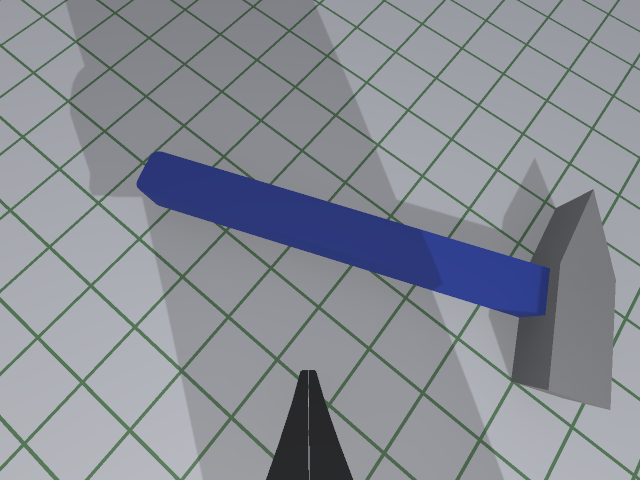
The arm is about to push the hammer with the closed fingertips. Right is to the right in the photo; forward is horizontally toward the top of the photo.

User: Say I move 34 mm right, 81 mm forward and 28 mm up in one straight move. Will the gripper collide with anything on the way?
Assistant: No.

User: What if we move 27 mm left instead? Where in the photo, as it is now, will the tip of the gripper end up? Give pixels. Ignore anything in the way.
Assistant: (234, 376)
